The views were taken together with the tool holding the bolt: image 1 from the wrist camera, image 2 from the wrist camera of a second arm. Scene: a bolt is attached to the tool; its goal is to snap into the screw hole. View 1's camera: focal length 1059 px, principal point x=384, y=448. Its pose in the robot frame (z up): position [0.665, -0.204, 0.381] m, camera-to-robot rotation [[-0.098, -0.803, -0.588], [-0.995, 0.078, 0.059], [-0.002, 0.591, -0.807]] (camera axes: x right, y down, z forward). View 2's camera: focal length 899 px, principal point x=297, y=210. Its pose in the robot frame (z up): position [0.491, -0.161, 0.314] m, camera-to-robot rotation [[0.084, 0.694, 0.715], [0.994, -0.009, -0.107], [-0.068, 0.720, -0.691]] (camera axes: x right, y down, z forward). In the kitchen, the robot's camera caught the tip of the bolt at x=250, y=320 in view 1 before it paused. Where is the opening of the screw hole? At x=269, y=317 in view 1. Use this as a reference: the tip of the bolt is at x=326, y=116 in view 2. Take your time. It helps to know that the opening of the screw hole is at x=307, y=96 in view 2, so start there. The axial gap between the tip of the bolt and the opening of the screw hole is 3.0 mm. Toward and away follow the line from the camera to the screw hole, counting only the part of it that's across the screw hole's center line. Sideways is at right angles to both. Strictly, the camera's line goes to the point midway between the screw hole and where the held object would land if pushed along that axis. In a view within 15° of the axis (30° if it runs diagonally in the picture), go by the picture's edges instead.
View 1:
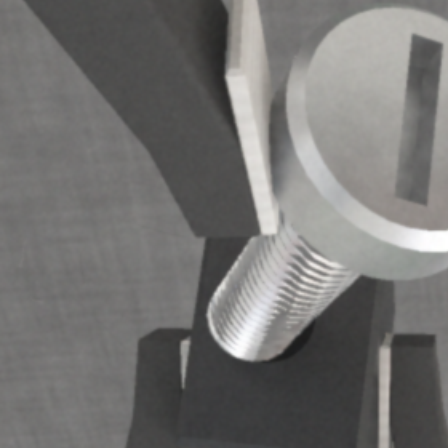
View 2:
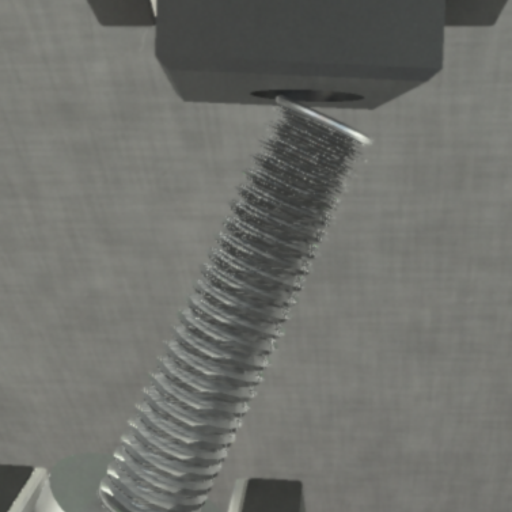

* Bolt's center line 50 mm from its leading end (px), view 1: x=343, y=209
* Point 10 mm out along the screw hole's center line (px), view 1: x=261, y=301
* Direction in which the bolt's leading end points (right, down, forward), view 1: [-0.37, 0.19, 0.91]
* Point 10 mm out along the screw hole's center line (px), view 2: x=304, y=164
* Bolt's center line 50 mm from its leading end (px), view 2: x=185, y=422
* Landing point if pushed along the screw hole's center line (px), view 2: x=327, y=95
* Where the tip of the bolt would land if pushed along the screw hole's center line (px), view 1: x=252, y=324

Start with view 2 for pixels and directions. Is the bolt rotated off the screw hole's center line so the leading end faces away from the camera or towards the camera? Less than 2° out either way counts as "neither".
Towards

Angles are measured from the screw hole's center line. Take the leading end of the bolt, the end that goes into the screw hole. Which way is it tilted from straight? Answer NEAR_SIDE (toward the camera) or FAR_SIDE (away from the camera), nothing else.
NEAR_SIDE

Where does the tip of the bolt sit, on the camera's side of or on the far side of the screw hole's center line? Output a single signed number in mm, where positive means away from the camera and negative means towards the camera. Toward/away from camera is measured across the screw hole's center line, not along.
-1.4

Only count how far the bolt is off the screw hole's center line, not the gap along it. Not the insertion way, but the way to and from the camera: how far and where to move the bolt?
1.4 mm farther from the camera

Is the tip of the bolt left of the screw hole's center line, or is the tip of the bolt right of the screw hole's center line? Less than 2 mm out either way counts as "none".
Right

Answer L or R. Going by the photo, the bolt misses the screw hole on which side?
R
